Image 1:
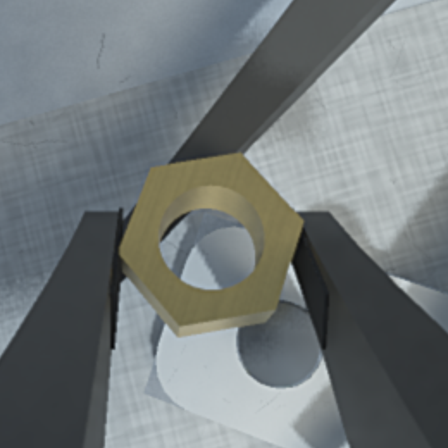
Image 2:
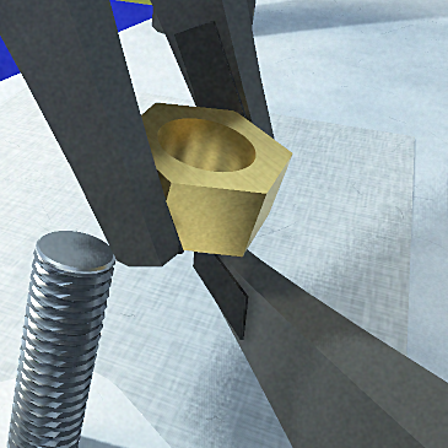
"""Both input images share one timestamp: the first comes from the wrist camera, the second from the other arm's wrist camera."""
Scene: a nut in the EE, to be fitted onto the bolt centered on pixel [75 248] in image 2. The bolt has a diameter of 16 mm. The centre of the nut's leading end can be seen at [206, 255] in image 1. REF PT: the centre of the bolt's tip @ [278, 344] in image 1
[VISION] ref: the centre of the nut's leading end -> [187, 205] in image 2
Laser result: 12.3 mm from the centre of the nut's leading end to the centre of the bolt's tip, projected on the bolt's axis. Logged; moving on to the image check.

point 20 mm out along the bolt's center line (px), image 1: [273, 346]
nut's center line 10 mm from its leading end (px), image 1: [210, 241]
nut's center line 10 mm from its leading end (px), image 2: [200, 161]
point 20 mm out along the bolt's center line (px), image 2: [92, 151]
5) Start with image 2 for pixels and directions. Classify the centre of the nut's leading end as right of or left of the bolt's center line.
right
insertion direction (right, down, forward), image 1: [0.18, 0.21, 0.96]
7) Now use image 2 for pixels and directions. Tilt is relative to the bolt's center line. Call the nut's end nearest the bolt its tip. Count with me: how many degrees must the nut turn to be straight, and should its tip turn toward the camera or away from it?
13 degrees, toward the camera.
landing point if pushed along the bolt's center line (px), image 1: [214, 260]
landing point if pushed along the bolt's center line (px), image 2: [173, 263]
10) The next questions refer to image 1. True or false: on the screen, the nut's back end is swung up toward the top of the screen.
True
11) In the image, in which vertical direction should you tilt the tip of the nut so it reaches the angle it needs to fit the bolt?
Up
